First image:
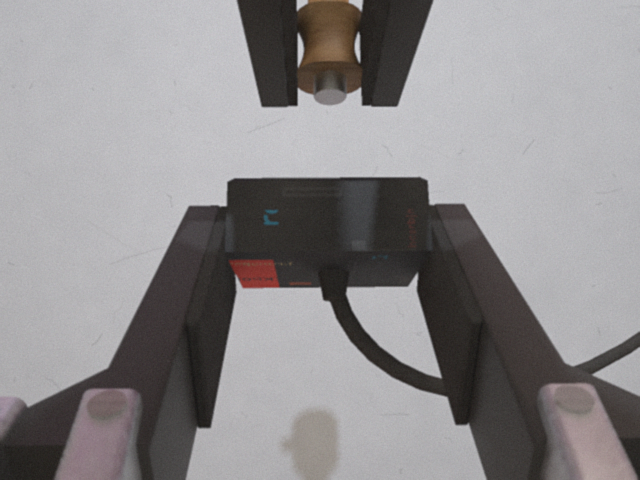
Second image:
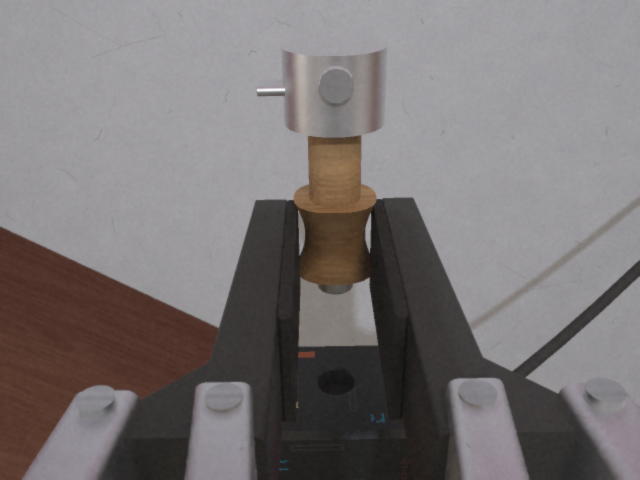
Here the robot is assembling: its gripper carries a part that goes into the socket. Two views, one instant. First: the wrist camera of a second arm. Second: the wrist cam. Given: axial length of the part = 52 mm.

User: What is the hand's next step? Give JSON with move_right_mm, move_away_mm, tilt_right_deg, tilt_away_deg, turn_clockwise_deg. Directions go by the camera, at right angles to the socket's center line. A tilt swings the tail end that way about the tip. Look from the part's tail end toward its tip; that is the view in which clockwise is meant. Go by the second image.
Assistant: {"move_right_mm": 0.1, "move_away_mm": 0.2, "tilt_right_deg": 0, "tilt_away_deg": 0, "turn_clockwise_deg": 0}
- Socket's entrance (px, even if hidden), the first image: (332, 204)
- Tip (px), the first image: (330, 97)
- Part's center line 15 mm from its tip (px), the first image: (329, 43)
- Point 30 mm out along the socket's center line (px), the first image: (330, 88)
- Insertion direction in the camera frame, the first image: [0.01, 0.96, -0.29]
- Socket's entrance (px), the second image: (336, 380)
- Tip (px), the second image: (335, 285)
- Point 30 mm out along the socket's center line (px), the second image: (335, 274)
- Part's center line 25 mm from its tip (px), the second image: (334, 180)
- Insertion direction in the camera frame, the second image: [0.01, 0.88, 0.47]
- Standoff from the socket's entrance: 27.3 mm
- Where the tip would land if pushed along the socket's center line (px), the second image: (335, 381)
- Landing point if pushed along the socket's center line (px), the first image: (332, 204)
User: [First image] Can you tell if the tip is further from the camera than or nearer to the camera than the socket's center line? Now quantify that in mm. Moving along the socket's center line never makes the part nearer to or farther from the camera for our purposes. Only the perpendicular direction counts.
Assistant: 0.2 mm nearer
